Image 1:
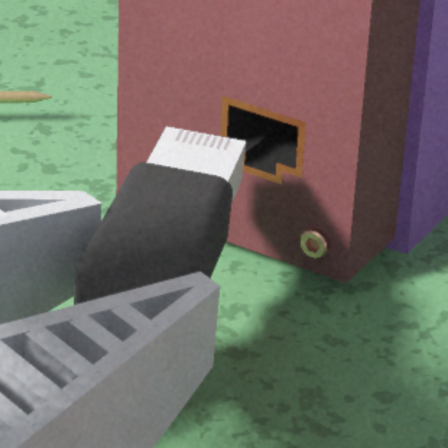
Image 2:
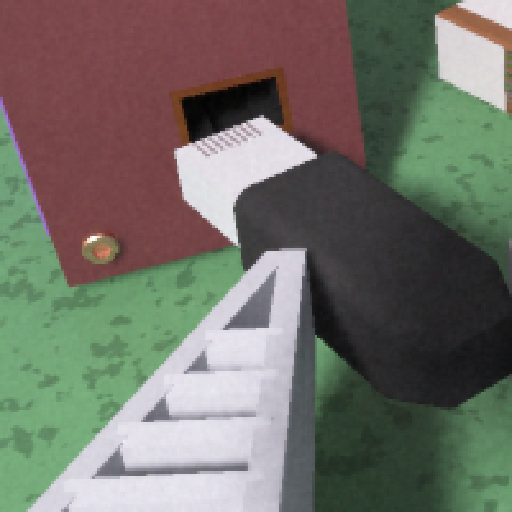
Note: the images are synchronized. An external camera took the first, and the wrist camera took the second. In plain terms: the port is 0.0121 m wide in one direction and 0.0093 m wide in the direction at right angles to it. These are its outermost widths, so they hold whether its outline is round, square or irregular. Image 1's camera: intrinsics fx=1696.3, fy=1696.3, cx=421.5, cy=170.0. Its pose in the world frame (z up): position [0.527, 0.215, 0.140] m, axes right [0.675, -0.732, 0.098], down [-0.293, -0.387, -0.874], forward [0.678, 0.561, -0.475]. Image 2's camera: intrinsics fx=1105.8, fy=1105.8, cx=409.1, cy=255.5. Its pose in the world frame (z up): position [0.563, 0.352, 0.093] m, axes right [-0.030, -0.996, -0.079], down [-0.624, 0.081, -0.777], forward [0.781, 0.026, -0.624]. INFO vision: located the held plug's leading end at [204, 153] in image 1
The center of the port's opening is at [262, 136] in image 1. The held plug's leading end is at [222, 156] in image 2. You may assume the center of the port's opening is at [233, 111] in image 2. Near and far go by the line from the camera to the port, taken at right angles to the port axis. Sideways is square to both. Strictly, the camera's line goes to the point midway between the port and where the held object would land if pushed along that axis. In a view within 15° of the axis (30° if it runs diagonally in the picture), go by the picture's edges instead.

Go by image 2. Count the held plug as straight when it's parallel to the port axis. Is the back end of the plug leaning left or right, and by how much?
Right, 19°
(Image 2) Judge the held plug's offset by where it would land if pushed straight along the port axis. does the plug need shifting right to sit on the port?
yes
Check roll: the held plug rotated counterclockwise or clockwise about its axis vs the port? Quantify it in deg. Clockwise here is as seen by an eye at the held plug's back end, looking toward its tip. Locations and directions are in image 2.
3° clockwise
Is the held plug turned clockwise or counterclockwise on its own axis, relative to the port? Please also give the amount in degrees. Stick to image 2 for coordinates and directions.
3° clockwise
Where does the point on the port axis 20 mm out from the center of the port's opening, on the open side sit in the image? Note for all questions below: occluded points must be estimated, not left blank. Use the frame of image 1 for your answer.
[188, 190]
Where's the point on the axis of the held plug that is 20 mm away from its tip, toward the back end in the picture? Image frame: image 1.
[171, 221]
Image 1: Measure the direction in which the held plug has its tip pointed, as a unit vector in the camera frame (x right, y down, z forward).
[0.11, -0.46, 0.88]
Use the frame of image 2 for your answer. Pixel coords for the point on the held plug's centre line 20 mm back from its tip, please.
[317, 232]
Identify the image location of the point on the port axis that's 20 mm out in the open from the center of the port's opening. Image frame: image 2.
[268, 197]
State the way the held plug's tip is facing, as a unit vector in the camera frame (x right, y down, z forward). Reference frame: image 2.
[-0.61, -0.45, 0.65]
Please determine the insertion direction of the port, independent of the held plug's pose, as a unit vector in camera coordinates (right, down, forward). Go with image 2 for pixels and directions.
[-0.32, -0.57, 0.76]
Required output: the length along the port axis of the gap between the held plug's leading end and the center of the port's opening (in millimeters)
11
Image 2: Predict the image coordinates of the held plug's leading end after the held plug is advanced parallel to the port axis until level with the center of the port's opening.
[206, 113]
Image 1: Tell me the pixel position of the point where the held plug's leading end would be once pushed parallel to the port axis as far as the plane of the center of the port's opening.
[243, 126]
